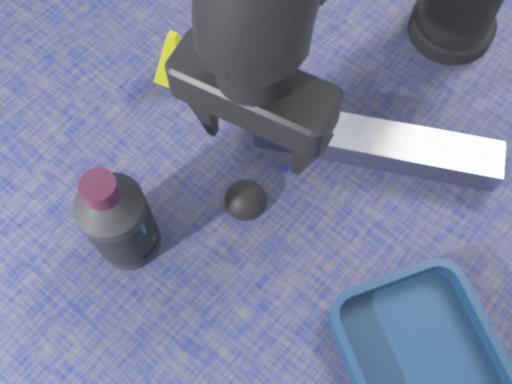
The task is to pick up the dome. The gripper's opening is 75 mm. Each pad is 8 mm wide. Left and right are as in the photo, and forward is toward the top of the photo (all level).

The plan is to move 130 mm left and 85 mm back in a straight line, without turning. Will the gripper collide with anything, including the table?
Yes
